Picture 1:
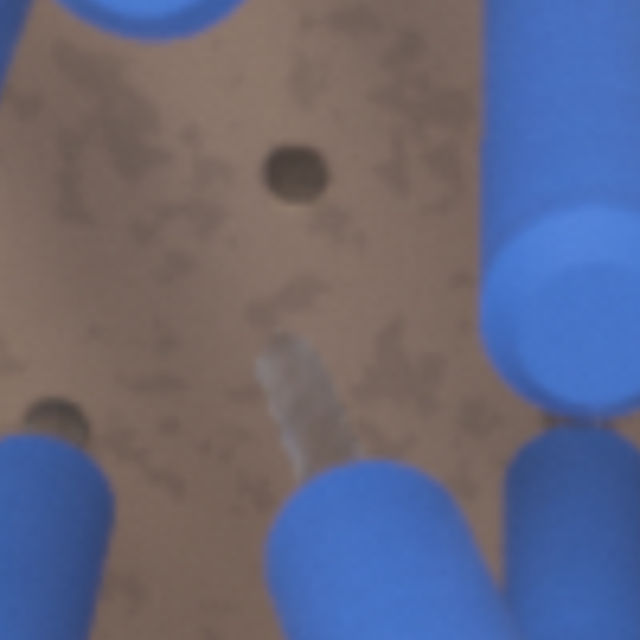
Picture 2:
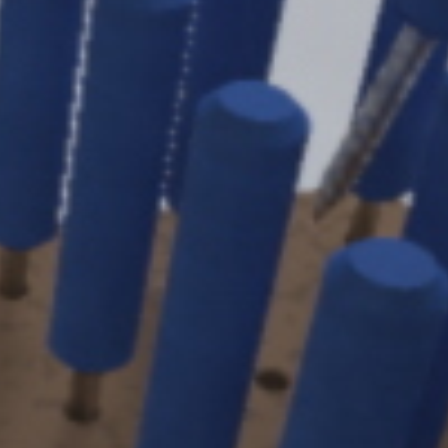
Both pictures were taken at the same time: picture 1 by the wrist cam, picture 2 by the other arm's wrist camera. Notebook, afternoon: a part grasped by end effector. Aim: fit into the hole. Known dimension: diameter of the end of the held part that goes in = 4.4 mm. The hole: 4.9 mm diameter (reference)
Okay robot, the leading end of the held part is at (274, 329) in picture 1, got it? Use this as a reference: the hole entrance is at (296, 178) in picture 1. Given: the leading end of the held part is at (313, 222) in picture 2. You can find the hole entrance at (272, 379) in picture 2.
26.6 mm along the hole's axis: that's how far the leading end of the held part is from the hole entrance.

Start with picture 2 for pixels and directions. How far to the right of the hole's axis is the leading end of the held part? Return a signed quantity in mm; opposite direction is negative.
0.5
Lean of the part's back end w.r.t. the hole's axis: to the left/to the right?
Right
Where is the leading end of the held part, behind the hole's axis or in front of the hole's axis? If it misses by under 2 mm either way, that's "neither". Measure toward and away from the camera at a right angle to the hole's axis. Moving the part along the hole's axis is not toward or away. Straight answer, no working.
neither
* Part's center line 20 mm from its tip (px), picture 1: (326, 454)
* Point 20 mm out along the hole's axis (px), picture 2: (299, 266)
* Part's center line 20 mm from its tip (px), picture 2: (382, 101)
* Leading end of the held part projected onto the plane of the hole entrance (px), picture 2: (276, 375)
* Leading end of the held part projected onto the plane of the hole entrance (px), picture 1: (298, 164)
